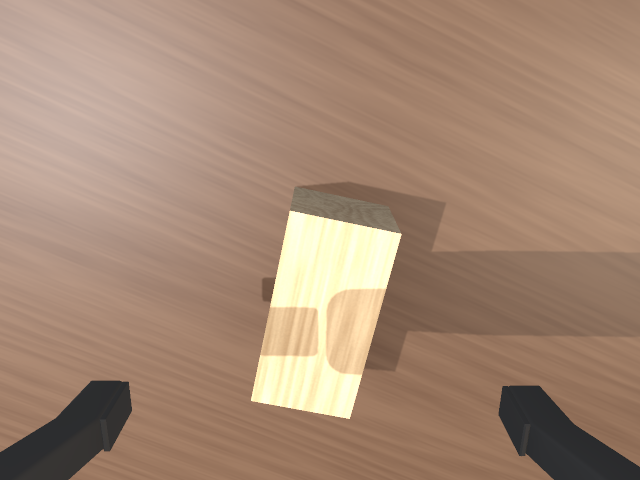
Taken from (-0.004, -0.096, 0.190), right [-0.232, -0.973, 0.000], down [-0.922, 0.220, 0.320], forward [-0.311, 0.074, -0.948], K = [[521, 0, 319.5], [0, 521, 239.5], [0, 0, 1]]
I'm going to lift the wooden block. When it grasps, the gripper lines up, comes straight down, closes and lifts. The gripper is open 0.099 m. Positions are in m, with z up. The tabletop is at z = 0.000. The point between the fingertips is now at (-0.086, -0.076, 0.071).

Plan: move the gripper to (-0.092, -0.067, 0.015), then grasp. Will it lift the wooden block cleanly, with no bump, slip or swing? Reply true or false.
true

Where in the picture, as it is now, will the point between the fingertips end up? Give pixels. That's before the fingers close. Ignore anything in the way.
(297, 325)
